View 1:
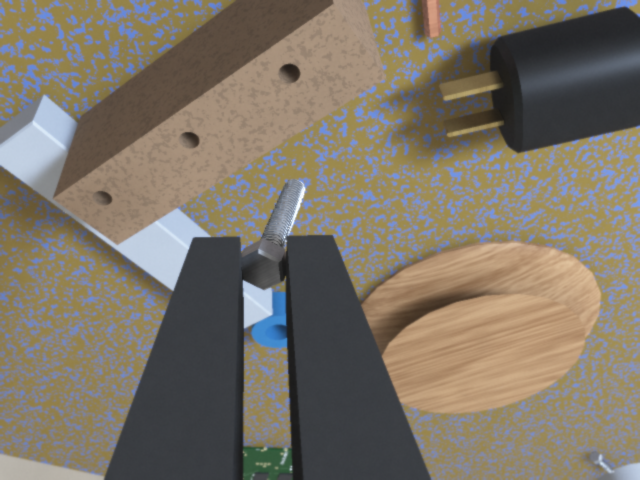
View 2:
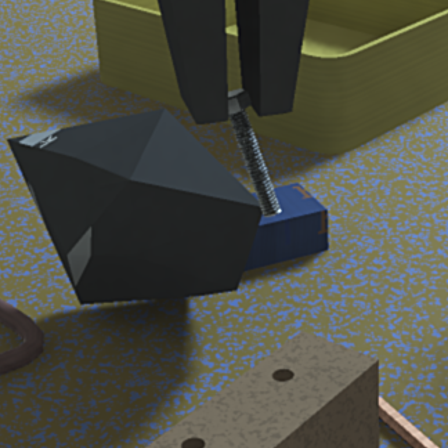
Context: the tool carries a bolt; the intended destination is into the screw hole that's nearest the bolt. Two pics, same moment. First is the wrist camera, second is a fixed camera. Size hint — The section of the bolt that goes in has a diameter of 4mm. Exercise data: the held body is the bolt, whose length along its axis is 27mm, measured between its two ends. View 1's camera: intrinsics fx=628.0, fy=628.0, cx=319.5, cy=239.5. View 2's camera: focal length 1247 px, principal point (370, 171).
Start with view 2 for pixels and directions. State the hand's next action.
Tilt the bolt's tail end 16 degrees right and 10 degrees toward the camera, pivoting on its tip. Move the bolt 0.8 mm right. Then slide it straight in.
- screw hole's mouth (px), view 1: (289, 73)
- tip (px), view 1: (294, 188)
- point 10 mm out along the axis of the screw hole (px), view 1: (291, 98)
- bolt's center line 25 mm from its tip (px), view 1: (263, 264)
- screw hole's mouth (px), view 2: (283, 375)
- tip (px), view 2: (272, 213)
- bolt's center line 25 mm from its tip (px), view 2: (233, 102)
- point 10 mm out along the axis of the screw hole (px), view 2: (281, 336)
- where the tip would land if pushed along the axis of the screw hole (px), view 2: (279, 374)
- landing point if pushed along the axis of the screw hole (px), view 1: (286, 72)
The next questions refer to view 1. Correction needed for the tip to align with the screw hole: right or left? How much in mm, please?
right, 0.7 mm
